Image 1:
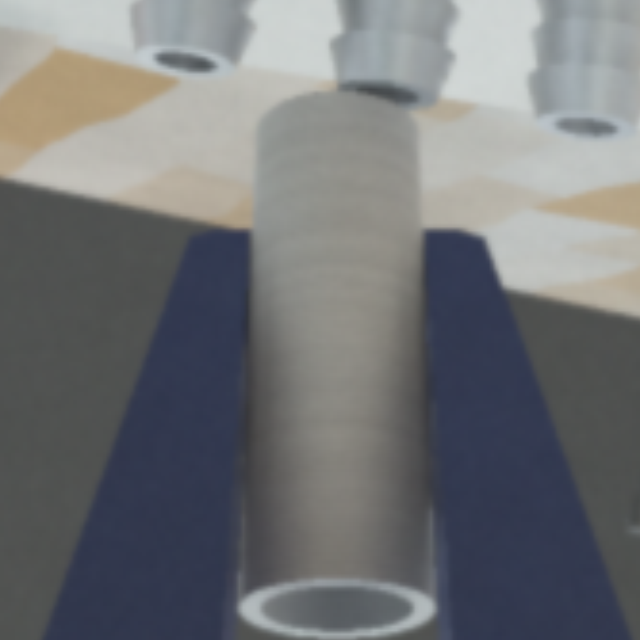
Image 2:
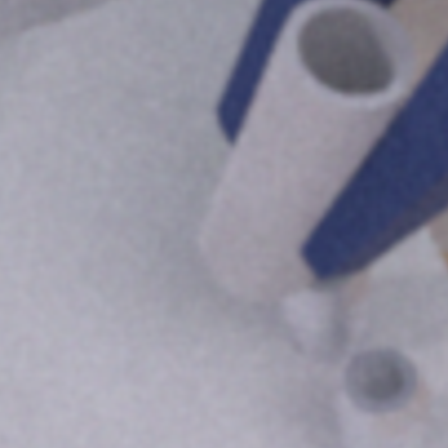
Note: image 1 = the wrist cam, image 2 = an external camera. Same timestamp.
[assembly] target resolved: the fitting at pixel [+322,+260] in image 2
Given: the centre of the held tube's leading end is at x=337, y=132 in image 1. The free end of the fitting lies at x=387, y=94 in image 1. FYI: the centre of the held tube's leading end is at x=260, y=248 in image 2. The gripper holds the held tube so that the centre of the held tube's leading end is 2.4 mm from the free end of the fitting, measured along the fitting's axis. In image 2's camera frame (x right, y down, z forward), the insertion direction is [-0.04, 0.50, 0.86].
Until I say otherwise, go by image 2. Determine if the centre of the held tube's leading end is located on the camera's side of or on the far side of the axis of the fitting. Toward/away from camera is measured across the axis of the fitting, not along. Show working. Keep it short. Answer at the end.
Image 2: leading end at x=260, y=248, fitting at x=322, y=260
Image 1: leading end at x=337, y=132, fitting at x=387, y=94
Let g be the gap along the axis, d the offset away from image 2's camera, and s the offset to the right in image 2
s ≈ -7.7 mm
In image 2 it looks 2.3 mm out along the axis: 0.49 g + 0.87 d + 0.02 s = 2.3
In image 1 it looks 4.1 mm out along the axis: 0.96 g - 0.11 d - 0.26 s = 4.1
Solving: g = 2.4 mm, d = 1.5 mm
Final answer: far side

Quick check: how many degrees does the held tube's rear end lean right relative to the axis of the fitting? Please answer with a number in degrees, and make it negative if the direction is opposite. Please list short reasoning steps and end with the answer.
Leading end at x=260, y=248
30 mm back along its center line: x=318, y=120
If it were straight, that would be at x=240, y=122
The difference has a component of 77.3 px right
At about 8.58 px/mm, that's 77.3 / 8.58 = 9.0 mm
Its rear end leans asin(9.0 / 30) = 17° that way, so its leading end points left
Final answer: 17
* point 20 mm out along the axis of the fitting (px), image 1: x=361, y=311
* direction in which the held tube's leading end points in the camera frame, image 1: [0.00, -0.80, 0.61]
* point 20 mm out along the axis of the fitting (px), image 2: x=313, y=179
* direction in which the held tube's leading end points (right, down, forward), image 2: [-0.33, 0.52, 0.79]
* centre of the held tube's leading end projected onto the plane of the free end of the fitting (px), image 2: x=261, y=258
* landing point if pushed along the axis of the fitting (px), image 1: x=340, y=108

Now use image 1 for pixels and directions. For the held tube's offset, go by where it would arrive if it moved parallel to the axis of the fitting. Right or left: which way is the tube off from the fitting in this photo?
It's off to the left.

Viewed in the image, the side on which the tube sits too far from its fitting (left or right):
Left
